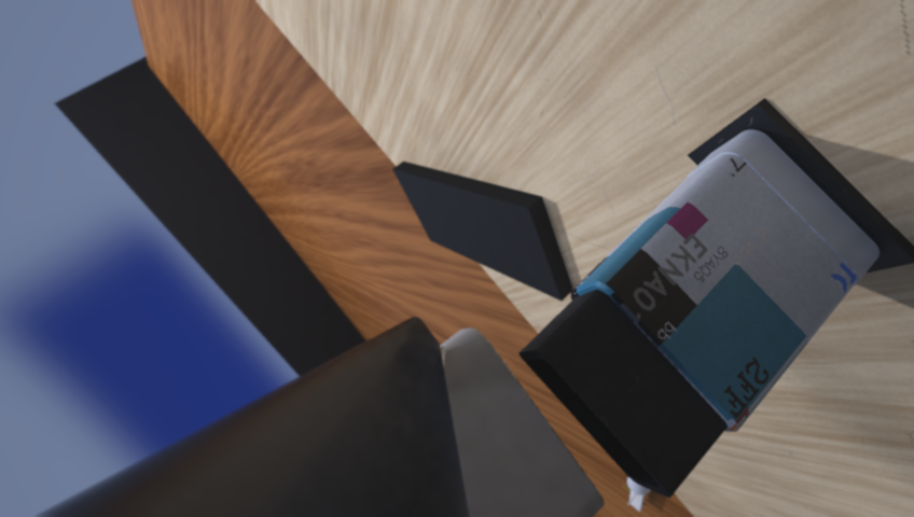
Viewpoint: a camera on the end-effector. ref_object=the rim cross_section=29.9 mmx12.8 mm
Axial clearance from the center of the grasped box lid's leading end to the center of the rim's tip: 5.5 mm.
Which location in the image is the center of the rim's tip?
[588, 420]
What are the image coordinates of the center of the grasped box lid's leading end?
[527, 410]
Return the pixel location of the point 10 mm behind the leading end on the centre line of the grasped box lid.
[482, 448]
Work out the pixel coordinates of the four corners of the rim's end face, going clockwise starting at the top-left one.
[516, 352], [538, 349], [675, 500], [632, 482]
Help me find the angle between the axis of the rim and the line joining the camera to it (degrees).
77
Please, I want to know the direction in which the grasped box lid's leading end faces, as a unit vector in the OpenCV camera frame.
[0.79, -0.56, 0.25]
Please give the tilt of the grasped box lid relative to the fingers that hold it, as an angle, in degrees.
63
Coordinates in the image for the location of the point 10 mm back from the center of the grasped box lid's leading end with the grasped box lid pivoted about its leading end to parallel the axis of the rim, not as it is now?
[486, 453]
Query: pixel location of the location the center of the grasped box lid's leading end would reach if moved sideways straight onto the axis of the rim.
[565, 444]
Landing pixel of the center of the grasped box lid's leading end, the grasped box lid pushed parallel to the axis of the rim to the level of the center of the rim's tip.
[548, 388]
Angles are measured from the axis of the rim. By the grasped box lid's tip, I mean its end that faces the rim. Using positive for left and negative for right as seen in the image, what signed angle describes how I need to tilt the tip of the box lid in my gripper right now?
5°
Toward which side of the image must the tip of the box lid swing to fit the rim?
Left
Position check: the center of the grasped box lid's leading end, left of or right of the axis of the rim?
left
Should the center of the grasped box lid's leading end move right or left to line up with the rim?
right
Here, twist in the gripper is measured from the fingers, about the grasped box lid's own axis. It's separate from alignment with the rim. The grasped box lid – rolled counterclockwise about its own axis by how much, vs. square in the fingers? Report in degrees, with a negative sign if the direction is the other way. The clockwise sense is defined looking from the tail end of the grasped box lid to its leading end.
19
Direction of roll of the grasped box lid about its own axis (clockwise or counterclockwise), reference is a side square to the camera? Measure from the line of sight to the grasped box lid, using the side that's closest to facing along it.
clockwise
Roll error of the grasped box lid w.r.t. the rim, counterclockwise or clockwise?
clockwise
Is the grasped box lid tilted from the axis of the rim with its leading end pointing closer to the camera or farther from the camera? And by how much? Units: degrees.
1° farther
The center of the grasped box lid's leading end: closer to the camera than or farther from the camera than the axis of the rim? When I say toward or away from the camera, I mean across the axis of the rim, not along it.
farther
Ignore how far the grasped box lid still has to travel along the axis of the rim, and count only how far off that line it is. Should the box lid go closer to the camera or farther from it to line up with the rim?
Closer
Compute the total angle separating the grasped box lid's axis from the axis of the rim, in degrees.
5
